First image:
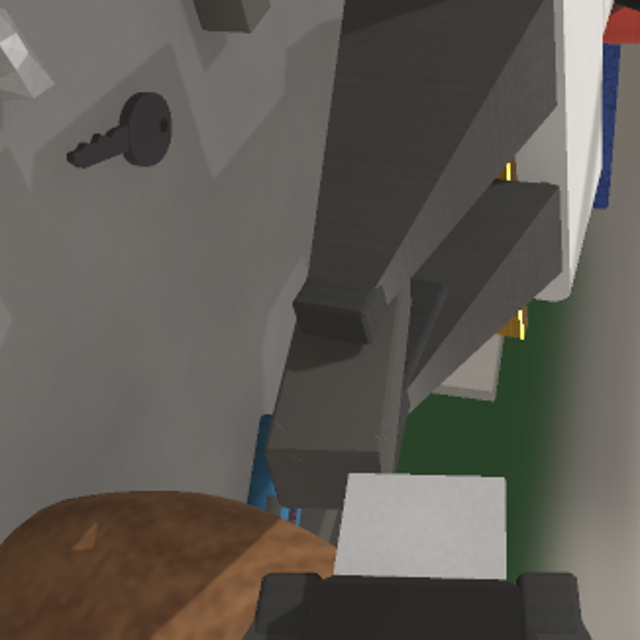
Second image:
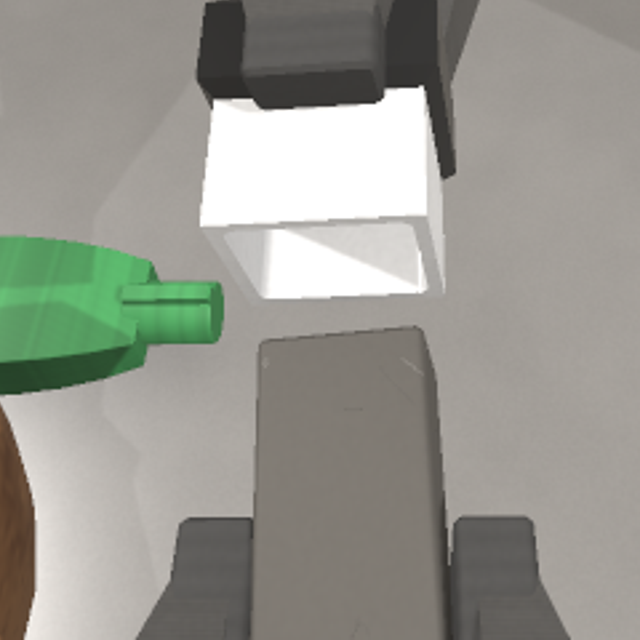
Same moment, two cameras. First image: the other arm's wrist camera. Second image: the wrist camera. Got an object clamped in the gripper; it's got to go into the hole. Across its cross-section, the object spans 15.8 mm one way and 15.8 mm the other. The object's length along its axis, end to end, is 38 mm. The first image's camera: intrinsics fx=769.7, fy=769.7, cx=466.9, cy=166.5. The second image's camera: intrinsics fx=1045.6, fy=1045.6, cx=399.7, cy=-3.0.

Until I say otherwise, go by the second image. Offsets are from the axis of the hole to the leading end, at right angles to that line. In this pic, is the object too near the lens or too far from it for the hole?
Too far
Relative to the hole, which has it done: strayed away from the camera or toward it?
away
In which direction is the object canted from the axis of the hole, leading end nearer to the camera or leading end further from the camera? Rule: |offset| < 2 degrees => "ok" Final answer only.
ok
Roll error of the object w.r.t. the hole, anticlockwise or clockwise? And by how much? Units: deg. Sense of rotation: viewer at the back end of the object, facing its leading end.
0 degrees
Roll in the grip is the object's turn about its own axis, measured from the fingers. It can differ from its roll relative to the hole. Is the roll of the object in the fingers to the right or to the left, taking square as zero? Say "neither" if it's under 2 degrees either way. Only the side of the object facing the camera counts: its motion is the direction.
left
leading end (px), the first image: (328, 483)
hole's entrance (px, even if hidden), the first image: (428, 515)
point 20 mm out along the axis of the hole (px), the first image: (436, 389)
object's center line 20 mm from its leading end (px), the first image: (349, 361)
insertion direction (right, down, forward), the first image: [-0.02, 0.61, -0.80]
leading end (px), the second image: (351, 357)
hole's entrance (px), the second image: (331, 263)
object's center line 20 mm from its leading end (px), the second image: (357, 584)
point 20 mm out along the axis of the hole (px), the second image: (322, 502)
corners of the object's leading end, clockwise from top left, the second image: (261, 339), (418, 325), (432, 373), (292, 385)
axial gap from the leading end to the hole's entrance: 4.2 mm
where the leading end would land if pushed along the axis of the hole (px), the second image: (352, 315)
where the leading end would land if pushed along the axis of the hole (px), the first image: (323, 513)
